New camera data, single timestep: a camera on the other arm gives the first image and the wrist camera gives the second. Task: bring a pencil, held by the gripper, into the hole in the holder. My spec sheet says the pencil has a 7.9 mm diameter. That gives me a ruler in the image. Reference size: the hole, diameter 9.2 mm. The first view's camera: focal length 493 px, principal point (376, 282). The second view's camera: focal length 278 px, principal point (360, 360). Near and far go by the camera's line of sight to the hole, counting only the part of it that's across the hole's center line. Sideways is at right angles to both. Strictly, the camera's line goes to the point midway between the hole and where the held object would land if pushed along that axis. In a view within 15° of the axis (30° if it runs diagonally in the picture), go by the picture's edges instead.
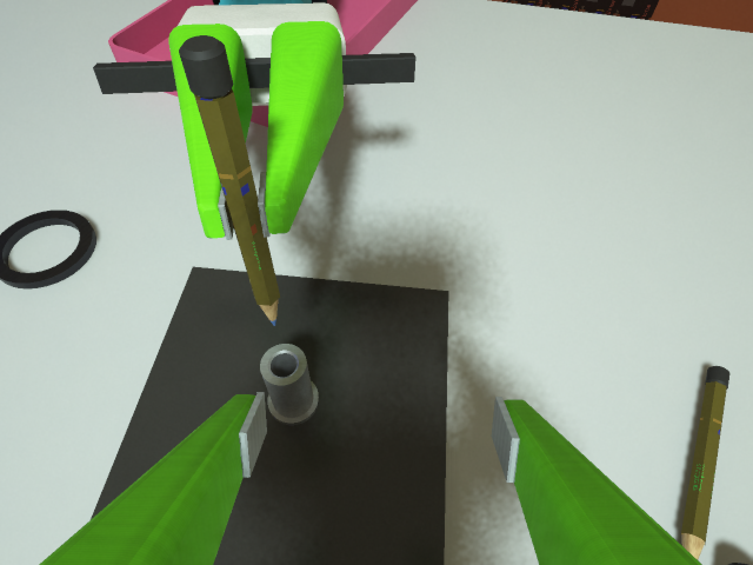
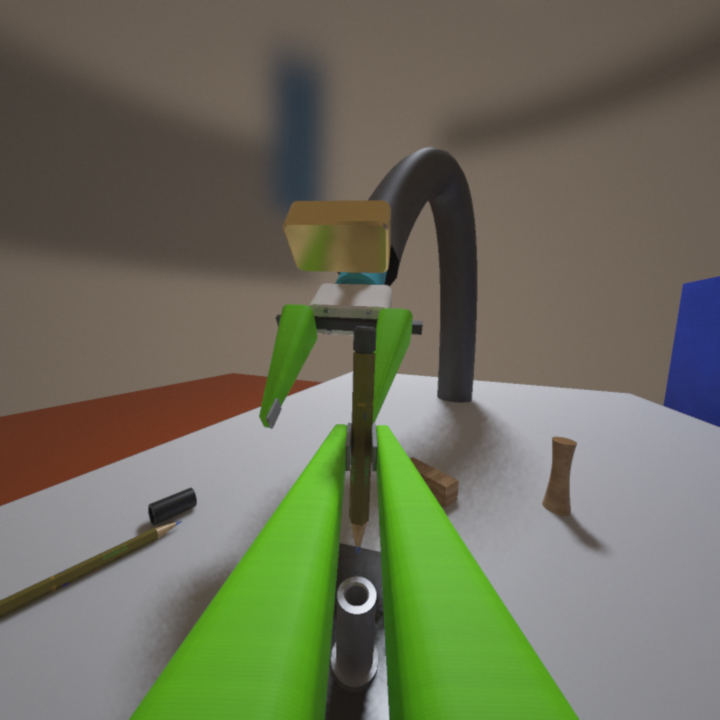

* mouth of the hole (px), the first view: (283, 364)
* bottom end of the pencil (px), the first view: (274, 324)
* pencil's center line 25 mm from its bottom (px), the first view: (261, 274)
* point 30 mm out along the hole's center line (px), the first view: (270, 318)
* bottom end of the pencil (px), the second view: (357, 553)
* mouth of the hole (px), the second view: (356, 593)
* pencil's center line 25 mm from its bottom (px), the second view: (359, 495)
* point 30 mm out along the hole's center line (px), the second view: (358, 526)
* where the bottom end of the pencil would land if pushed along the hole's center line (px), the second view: (356, 601)
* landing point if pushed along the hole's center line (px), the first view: (283, 356)

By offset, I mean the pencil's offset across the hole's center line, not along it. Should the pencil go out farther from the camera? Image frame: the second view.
Yes

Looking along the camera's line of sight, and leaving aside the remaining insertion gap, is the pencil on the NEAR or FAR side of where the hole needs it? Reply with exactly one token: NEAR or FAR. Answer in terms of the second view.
NEAR

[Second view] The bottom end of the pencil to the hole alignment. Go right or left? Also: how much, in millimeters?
0.0 mm

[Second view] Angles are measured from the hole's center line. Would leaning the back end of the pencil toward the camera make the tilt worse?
Yes

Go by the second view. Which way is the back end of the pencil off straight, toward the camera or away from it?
Toward the camera, by 2.4°.
